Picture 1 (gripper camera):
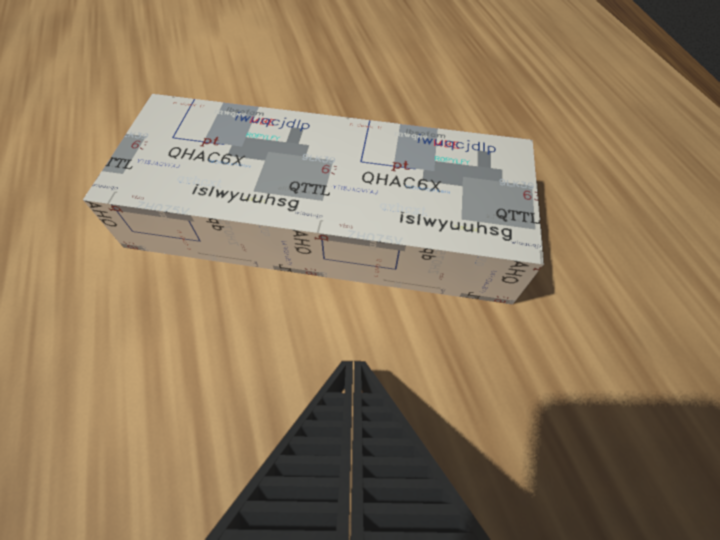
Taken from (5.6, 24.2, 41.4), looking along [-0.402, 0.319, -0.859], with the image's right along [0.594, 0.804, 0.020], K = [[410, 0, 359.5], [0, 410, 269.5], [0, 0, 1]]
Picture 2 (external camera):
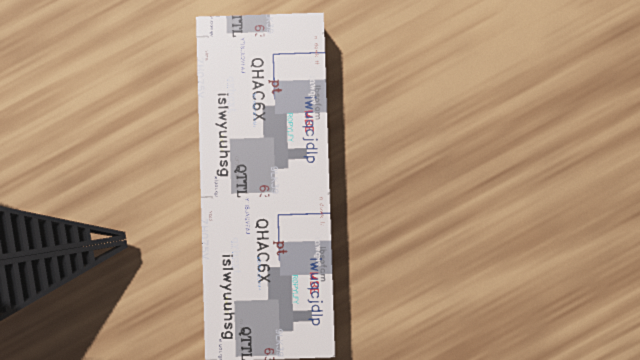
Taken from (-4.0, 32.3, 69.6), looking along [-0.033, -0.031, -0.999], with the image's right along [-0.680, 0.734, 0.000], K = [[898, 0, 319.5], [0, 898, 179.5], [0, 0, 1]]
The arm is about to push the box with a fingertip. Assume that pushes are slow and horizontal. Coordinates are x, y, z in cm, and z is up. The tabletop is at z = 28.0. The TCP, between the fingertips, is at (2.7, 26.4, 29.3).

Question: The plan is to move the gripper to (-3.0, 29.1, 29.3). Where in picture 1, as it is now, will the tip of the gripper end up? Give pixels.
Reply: (322, 210)

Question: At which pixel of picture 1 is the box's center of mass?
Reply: (324, 194)

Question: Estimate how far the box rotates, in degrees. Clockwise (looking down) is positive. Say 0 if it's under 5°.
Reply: 0
